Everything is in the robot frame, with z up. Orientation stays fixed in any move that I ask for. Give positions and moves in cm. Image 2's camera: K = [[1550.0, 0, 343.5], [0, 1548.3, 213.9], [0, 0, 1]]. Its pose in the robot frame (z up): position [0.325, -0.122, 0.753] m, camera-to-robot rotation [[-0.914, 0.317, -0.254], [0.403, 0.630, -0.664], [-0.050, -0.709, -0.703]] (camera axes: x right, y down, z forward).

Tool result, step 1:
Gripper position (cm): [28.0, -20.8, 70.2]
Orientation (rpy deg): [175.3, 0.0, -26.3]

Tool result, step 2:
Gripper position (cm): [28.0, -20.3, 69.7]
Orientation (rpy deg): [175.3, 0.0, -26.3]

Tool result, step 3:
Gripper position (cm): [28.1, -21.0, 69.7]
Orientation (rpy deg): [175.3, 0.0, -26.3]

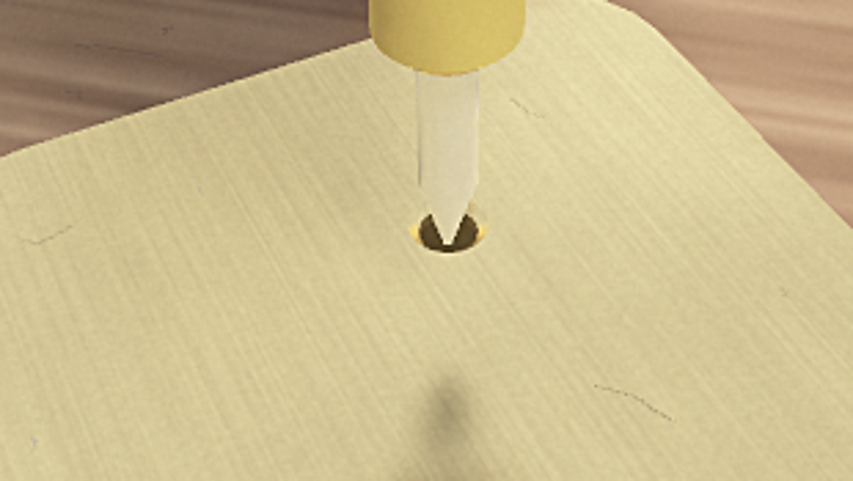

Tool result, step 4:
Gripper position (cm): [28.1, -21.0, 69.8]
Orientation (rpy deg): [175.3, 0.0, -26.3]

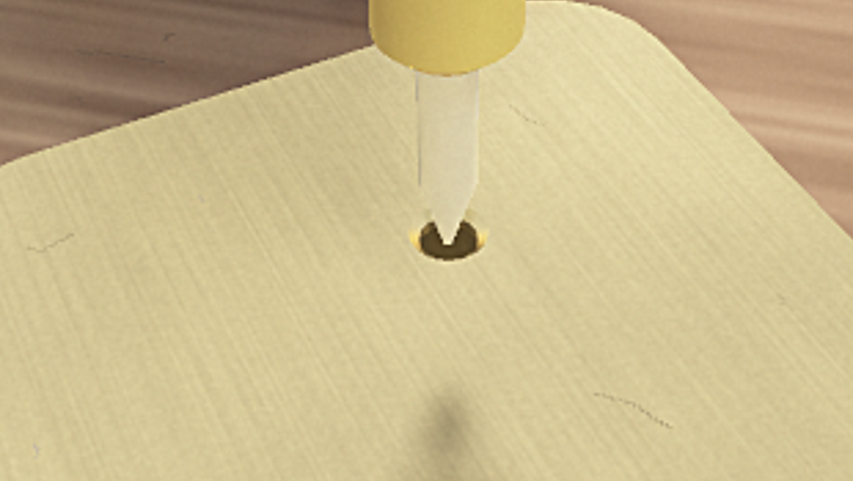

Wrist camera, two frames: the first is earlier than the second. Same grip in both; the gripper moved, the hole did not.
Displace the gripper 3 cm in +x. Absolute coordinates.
[31.1, -21.0, 69.8]
